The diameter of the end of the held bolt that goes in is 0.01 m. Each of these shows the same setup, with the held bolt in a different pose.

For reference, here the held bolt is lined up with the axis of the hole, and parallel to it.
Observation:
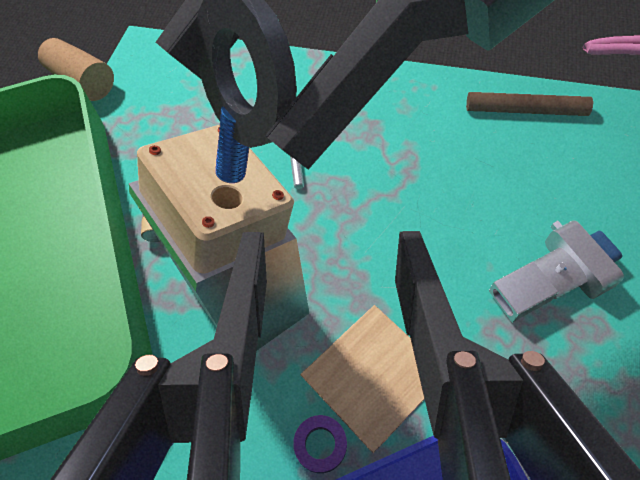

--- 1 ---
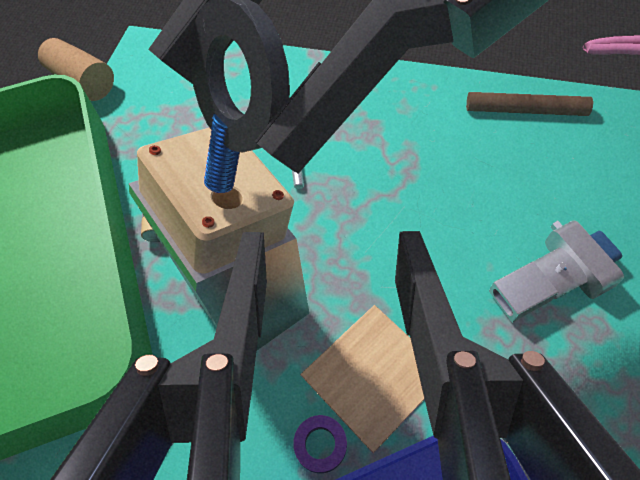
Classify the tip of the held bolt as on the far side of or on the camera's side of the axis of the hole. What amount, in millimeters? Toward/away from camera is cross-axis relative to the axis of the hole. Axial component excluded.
camera's side, 2 mm
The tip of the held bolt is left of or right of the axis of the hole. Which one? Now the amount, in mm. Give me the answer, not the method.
left, 3 mm
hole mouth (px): (227, 196)
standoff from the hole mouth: 7 mm

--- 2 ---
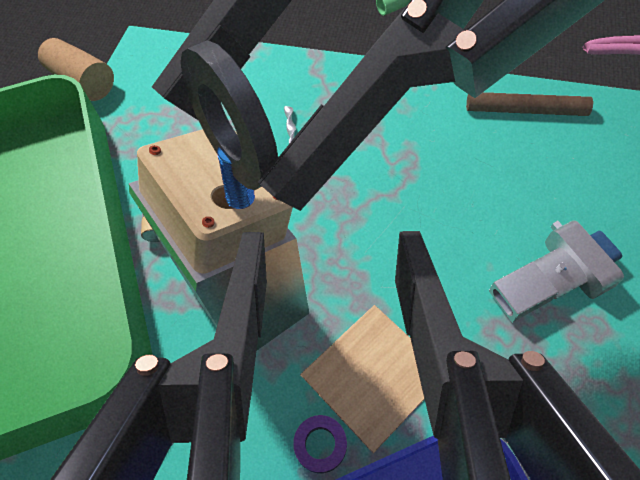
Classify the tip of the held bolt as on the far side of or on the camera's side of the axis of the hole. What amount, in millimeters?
camera's side, 1 mm
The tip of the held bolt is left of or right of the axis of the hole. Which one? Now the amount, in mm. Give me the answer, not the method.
right, 4 mm
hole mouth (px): (227, 196)
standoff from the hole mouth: 1 mm
